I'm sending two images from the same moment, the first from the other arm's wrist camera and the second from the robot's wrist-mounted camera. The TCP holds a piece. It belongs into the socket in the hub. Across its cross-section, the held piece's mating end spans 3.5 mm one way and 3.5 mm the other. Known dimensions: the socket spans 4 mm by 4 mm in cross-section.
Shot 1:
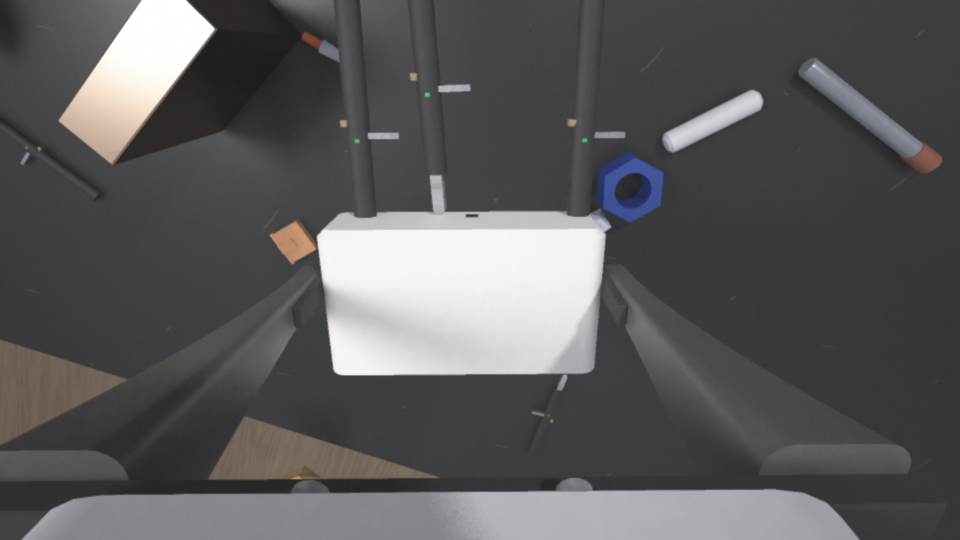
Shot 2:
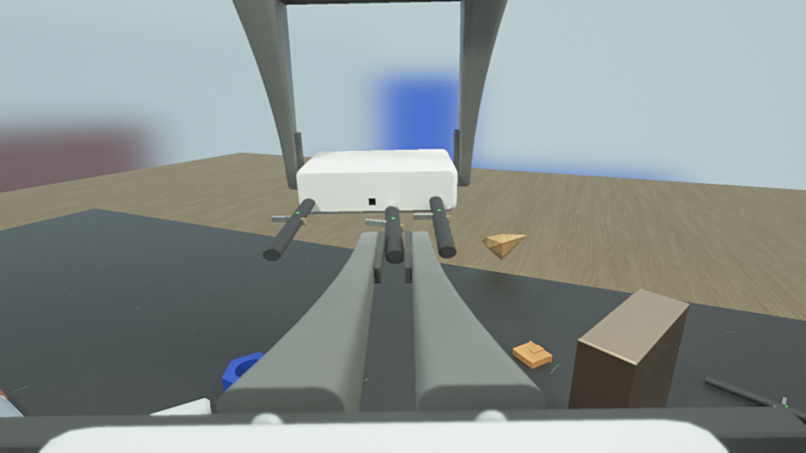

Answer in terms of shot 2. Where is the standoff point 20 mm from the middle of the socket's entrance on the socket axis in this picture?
(369, 214)
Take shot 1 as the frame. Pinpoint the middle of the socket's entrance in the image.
(472, 215)
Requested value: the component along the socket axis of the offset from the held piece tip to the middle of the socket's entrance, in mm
0.3
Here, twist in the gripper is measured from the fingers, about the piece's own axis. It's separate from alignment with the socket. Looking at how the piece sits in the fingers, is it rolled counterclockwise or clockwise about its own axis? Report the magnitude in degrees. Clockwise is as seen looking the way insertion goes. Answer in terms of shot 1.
Unclear from this view: somewhere between 34.0° clockwise and 2.0° counterclockwise. A closer look or another angle would help.
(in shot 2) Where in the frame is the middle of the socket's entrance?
(372, 201)
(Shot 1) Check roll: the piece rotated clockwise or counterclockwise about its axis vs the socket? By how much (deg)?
Can't tell exactly from this view: somewhere between 26.0° clockwise and 11.0° counterclockwise. I'd look again from closer, or from another side.
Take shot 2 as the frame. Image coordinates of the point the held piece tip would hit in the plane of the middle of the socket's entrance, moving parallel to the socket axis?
(391, 204)
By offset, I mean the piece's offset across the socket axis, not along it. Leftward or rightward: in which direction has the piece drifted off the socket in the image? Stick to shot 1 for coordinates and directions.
Leftward
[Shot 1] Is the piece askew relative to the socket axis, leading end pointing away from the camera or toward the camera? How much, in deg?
4.5° away
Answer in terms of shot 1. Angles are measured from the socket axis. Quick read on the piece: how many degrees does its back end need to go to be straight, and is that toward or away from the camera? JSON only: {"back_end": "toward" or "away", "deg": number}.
{"back_end": "away", "deg": 4.5}
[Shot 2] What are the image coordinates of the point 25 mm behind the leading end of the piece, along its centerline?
(392, 217)
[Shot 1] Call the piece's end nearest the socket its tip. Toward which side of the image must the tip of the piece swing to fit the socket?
Left
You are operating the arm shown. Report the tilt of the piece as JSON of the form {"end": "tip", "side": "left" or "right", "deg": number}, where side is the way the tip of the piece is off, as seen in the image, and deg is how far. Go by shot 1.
{"end": "tip", "side": "right", "deg": 3.1}
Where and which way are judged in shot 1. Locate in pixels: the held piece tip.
(440, 213)
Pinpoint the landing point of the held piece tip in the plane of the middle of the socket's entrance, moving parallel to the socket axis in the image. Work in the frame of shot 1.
(440, 214)
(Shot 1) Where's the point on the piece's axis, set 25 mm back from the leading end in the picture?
(432, 133)
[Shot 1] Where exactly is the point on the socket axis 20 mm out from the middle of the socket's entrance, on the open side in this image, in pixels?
(471, 150)
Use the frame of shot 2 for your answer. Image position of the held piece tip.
(391, 205)
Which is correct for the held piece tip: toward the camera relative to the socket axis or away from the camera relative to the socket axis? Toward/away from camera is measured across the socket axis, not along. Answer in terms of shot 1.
away
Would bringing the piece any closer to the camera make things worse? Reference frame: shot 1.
No
